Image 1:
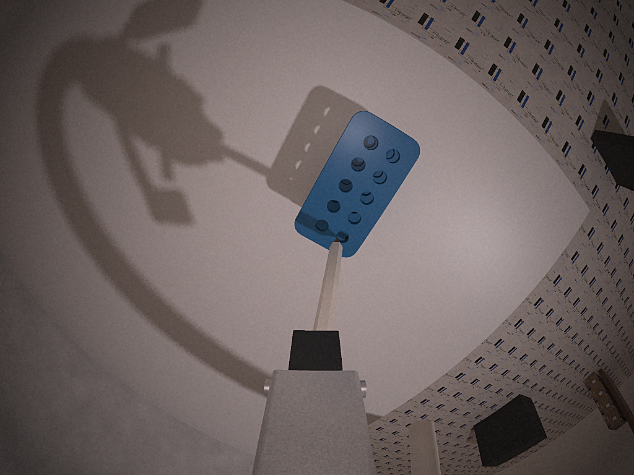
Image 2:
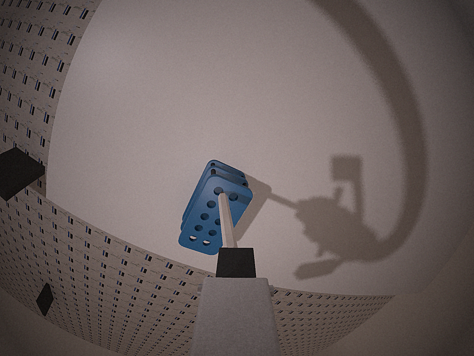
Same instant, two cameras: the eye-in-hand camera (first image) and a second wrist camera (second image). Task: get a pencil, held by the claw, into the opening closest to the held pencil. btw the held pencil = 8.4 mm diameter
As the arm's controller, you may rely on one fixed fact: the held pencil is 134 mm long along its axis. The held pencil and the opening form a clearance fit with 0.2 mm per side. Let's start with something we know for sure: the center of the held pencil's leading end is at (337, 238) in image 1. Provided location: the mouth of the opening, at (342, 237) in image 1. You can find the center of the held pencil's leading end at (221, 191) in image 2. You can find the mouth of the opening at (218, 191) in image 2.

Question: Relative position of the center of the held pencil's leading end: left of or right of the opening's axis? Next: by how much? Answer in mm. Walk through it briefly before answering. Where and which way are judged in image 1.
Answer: Leading end at (337, 238), opening at (342, 237)
Gap along the axis ≈ 1.5 mm
Pushed straight in, it lands at (337, 237)
Its miss has a component of 4.5 px left
Scale that way ≈ 1.45 px/mm
Offset = 4.5 / 1.45 = 3.1 mm
=> left, 3.1 mm

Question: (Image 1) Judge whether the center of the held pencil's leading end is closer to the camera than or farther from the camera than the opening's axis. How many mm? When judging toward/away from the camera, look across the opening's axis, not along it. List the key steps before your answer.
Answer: Image 1: leading end at (337, 238), opening at (342, 237)
Image 2: leading end at (221, 191), opening at (218, 191)
Let g be the gap along the axis, d the offset away from image 1's camera, and s the offset to the right in image 1
s ≈ -3.1 mm
In image 1 it looks 1.2 mm out along the axis: 0.39 g + 0.92 d + 0.02 s = 1.2
In image 2 it looks 0.4 mm out along the axis: 0.46 g - 0.88 d - 0.13 s = 0.4
Solving: g = 1.4 mm, d = 0.8 mm
=> farther, 0.8 mm

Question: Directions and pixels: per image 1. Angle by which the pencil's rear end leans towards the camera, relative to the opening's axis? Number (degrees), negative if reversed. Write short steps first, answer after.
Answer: If it were straight, the pencil would be seen about 24° from end-on
It's seen about 27° from end-on
Its rear end leans 27 - 24 = 3° farther from the camera, so its leading end points closer to the camera
=> -3
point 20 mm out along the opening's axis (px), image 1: (340, 249)
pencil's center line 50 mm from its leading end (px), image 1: (330, 281)
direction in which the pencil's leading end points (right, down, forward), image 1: [0.14, -0.44, 0.89]
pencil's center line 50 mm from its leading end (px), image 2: (226, 219)
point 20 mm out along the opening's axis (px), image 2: (219, 201)
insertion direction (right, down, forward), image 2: [-0.13, -0.39, 0.91]
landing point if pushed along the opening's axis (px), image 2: (221, 190)

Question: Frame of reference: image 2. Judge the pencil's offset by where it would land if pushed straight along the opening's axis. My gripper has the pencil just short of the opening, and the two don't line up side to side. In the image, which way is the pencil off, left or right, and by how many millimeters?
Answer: Right, 3.2 mm
